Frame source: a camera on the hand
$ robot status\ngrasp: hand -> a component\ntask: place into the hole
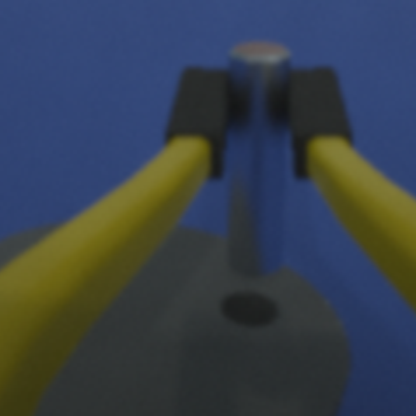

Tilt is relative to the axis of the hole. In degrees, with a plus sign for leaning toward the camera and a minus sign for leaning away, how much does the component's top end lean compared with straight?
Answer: -4°

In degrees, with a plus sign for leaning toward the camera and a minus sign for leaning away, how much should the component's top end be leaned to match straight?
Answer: +4°

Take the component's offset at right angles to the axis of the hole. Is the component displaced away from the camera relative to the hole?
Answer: Yes

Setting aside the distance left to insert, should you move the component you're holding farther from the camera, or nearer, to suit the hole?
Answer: Nearer

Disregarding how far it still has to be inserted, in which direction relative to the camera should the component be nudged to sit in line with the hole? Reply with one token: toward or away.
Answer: toward

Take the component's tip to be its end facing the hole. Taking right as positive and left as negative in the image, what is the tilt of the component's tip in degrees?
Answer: 7°

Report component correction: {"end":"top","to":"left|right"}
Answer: {"end":"top","to":"right"}

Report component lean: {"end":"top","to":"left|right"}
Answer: {"end":"top","to":"left"}
